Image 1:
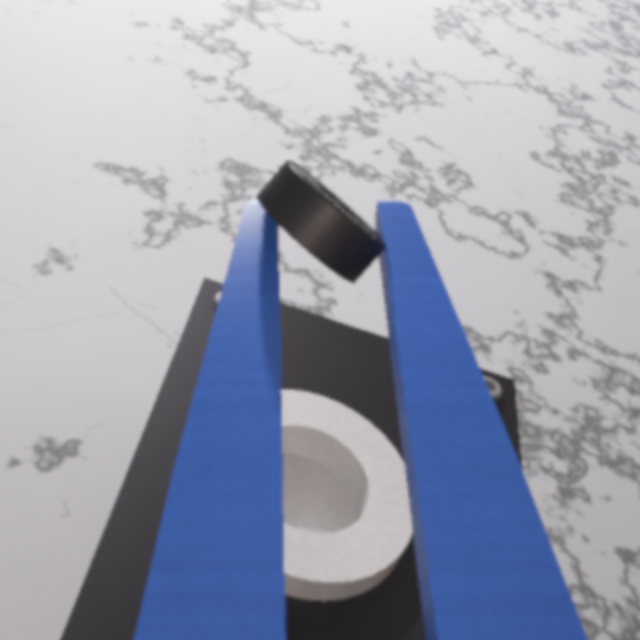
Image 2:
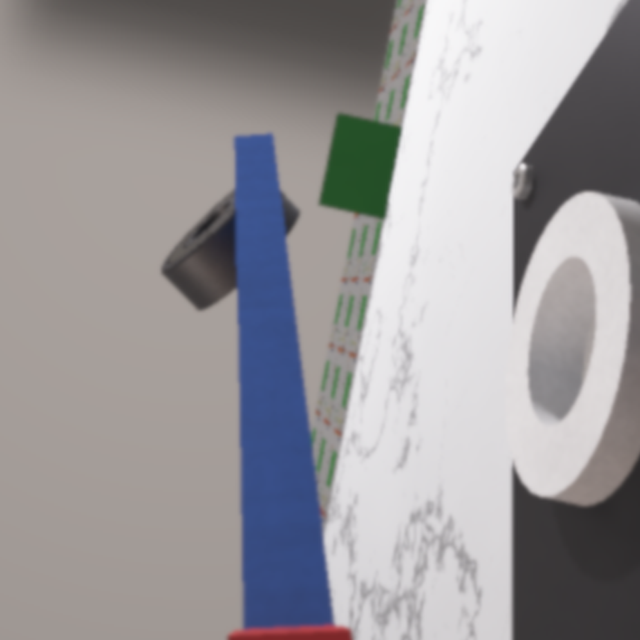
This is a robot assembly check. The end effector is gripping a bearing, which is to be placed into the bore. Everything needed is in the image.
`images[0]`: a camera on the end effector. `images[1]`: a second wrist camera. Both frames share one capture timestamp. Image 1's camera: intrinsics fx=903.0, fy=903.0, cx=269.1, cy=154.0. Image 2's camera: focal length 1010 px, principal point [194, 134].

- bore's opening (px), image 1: [308, 476]
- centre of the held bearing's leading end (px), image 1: [305, 238]
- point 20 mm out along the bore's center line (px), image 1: [352, 375]
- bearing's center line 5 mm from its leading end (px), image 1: [331, 209]
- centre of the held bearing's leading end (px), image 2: [247, 259]
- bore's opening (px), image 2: [559, 339]
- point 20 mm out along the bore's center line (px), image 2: [370, 297]
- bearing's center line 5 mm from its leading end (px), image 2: [218, 228]
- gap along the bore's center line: 32.5 mm
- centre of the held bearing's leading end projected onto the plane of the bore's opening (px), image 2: [519, 320]
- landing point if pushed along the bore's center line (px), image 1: [243, 411]

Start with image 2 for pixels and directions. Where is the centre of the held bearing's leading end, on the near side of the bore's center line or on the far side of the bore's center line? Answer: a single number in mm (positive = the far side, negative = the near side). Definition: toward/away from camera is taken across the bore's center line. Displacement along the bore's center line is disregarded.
13.4

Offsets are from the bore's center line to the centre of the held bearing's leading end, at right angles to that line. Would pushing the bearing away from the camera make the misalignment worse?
Yes

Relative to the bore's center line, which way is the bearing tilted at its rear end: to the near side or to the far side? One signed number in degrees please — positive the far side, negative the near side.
-9.4

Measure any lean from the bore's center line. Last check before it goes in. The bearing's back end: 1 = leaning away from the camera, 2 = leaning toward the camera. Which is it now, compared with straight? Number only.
2

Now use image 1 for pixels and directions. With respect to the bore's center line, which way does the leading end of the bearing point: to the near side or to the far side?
near side
